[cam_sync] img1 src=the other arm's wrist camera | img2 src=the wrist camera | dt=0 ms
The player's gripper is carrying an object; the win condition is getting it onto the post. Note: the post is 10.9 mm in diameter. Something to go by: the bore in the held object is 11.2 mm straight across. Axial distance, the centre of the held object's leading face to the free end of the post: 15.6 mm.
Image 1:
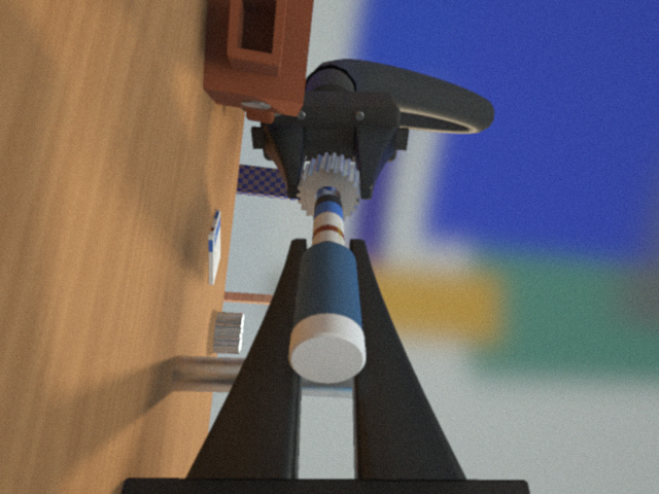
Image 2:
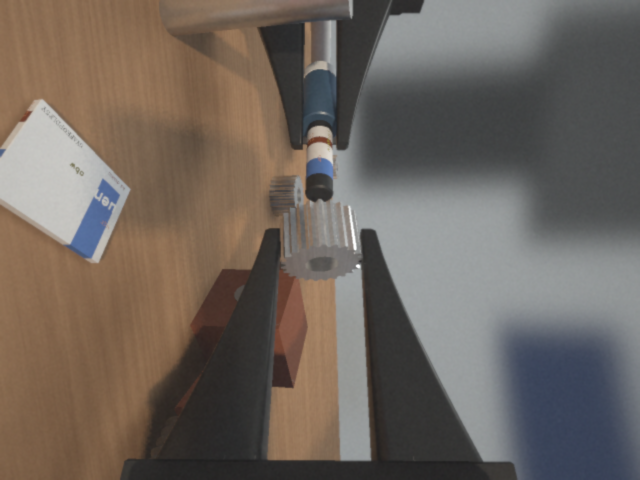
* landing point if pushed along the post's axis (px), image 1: (327, 215)
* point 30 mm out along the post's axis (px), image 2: (318, 264)

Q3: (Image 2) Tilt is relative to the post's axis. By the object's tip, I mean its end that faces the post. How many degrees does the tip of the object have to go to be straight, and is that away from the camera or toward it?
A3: 2°, away from the camera

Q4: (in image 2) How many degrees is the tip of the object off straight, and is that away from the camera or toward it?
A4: 2°, toward the camera
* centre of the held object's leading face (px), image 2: (318, 222)
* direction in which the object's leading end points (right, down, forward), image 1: [-0.08, 0.60, -0.80]

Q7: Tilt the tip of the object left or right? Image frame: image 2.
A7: Right

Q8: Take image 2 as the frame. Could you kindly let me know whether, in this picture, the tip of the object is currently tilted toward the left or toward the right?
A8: The tip is tilted toward the left.
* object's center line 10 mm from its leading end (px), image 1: (330, 186)
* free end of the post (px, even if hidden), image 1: (328, 205)
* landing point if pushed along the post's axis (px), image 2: (318, 187)
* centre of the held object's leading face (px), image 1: (328, 197)
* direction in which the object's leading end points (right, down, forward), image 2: [-0.08, -0.87, 0.49]

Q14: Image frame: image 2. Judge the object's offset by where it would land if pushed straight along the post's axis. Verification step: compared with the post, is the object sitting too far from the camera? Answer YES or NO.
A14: NO
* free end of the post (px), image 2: (319, 195)
